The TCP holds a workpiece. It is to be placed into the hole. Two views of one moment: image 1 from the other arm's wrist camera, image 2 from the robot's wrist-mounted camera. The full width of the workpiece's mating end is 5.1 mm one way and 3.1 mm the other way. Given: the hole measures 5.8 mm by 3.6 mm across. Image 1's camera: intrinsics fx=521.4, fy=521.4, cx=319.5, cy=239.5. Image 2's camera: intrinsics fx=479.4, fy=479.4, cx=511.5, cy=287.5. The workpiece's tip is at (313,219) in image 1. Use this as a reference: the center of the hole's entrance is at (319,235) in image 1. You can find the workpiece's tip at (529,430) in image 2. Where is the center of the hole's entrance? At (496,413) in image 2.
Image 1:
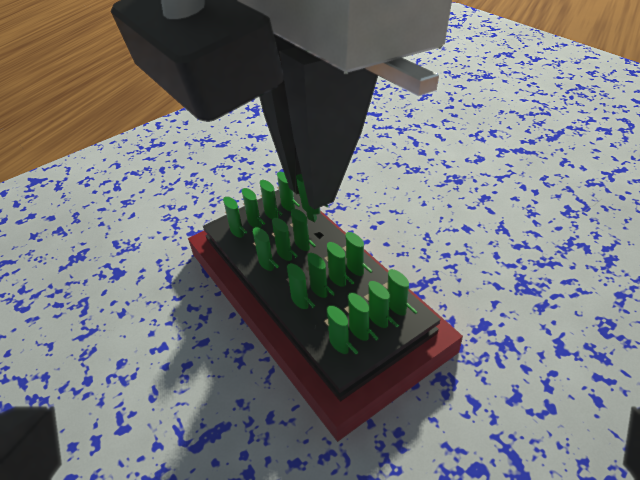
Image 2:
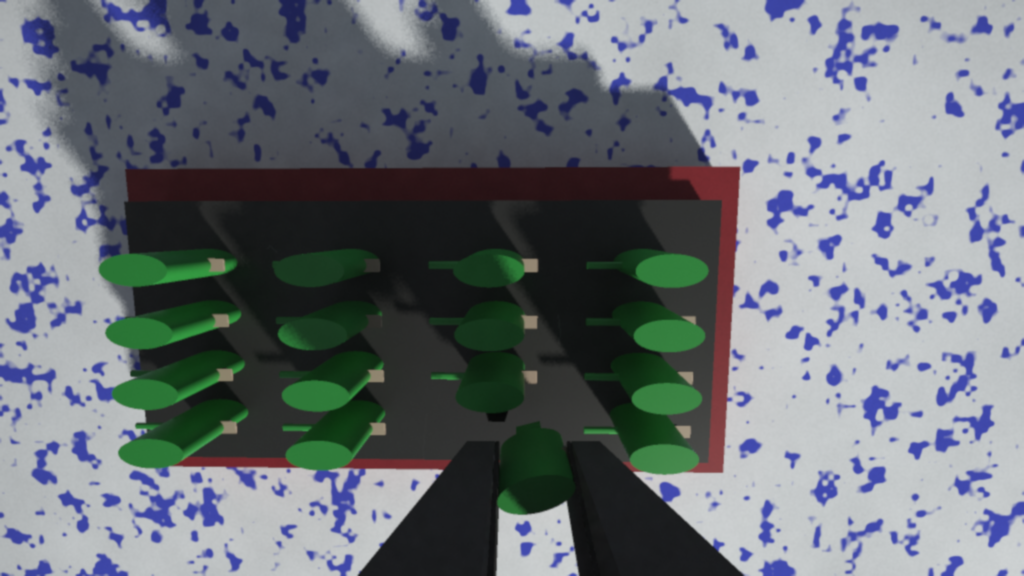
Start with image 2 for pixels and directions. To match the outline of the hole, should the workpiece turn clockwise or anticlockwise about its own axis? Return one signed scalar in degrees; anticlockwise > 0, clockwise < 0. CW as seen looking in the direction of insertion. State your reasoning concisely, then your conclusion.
Across its tip, its midline runs from (517,433) to (541,427)
Matched to the hole, that would run from (517,430) to (541,430)
So it's rolled about 14° anticlockwise
=> -14
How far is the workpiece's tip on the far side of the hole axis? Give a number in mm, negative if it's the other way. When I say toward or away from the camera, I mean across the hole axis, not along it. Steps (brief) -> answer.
Image 2: tip at (529,430), hole at (496,413)
Image 1: tip at (313,219), hole at (319,235)
Let g be the gap along the axis, d the offset away from image 2's camera, and s the offset to the right in image 2
s ≈ 7.1 mm
In image 2 it looks 2.3 mm out along the axis: 0.37 g + 0.92 d - 0.08 s = 2.3
In image 1 it looks 8.5 mm out along the axis: 0.72 g + 0.34 d + 0.6 s = 8.5
Solving: g = 5.5 mm, d = 0.9 mm
=> 0.9
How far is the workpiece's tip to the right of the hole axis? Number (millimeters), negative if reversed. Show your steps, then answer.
Tip at (529,430), hole at (496,413)
Gap along the axis ≈ 5.3 mm
Pushed straight in, it lands at (529,420)
Its miss has a component of 33.0 px to the right
Scale that way ≈ 4.63 px/mm
Offset = 33.0 / 4.63 = 7.1 mm
=> 7.1
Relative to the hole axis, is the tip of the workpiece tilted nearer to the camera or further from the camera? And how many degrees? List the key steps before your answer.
If it were straight, the workpiece would be seen about 24° from end-on
It's seen about 20° from end-on
Its rear end leans 24 - 20 = 4° nearer to the camera, so its tip points further from the camera
=> Further, 4°
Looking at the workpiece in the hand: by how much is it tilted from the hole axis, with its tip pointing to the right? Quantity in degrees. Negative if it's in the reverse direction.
-1
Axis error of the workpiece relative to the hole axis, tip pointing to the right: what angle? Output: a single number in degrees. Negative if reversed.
-1
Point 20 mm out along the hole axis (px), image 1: (317,206)
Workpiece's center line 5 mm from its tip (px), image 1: (311,212)
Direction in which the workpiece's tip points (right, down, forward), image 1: [0.13, 0.69, 0.71]
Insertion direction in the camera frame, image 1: [0.05, 0.71, 0.70]
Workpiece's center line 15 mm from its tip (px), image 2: (532,460)
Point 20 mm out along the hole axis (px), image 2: (490,457)
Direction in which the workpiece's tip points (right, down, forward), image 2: [0.00, -0.05, 1.00]
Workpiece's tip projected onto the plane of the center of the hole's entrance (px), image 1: (313,226)
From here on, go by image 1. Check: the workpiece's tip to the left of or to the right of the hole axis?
Left
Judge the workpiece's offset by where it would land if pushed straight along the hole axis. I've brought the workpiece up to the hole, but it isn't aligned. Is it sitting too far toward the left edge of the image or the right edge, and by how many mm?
The left edge, 2.6 mm
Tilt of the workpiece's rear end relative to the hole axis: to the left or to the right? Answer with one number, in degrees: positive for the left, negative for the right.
4
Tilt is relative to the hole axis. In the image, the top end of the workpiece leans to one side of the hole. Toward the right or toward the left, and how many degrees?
Toward the left, 4°
